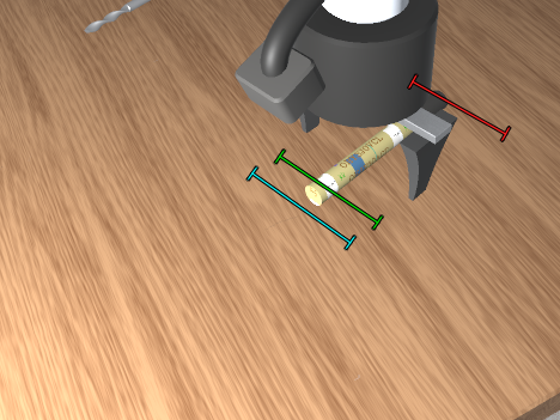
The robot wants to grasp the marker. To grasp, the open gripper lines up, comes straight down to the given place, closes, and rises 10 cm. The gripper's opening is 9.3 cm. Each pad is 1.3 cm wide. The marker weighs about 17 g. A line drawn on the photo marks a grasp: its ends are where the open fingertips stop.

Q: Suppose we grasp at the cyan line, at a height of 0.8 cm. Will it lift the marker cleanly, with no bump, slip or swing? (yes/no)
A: no
